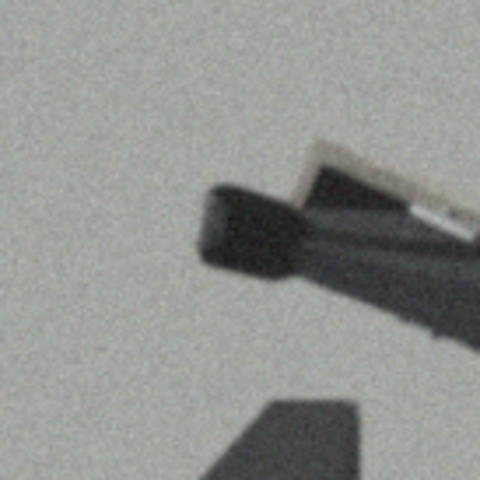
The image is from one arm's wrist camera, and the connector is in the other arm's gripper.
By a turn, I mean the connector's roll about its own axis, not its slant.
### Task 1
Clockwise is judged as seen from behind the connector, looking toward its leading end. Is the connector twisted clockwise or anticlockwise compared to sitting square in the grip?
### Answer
Clockwise
